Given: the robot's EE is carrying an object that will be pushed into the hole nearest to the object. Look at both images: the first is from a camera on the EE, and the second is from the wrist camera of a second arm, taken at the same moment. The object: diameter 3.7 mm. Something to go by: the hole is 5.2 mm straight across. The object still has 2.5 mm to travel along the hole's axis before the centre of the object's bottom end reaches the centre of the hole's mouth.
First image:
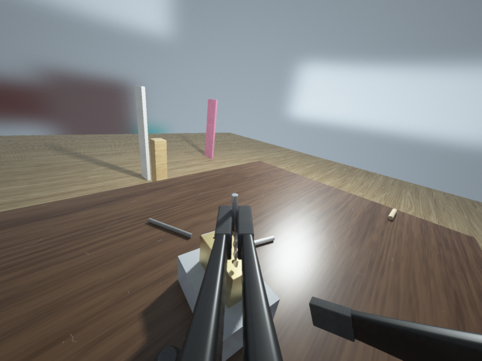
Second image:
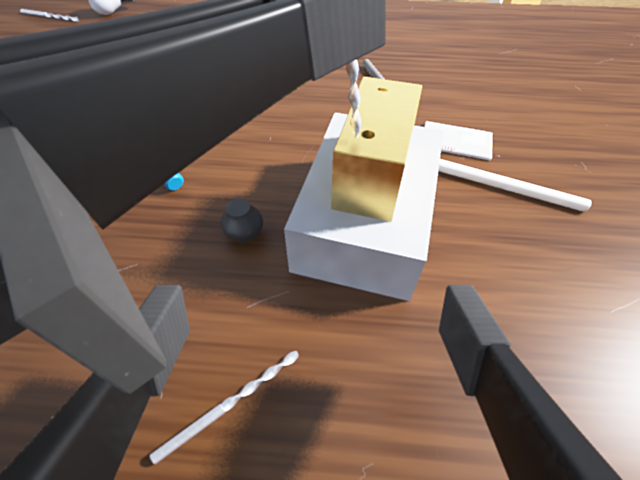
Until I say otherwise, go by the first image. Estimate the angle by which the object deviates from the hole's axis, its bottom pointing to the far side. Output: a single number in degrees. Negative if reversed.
4.4
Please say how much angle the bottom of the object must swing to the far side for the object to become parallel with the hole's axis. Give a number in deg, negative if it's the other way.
-4.4
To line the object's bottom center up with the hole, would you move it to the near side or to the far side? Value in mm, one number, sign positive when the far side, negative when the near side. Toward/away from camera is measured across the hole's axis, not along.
5.8
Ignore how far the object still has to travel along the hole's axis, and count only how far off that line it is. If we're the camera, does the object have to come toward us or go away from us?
away from us
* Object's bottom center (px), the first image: (235, 265)
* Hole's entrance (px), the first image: (235, 262)
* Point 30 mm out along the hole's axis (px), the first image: (240, 229)
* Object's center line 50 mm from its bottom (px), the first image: (234, 207)
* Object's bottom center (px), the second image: (356, 135)
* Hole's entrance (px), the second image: (367, 134)
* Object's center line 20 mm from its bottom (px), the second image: (352, 78)
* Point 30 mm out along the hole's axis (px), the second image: (378, 49)
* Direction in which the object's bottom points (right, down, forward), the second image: [0.13, 0.65, 0.75]
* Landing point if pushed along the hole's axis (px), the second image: (355, 141)
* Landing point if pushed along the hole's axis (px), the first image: (234, 268)
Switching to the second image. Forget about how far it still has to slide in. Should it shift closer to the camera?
No
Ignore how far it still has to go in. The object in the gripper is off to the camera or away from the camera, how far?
To the camera, 4.3 mm.
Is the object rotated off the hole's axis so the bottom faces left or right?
Right
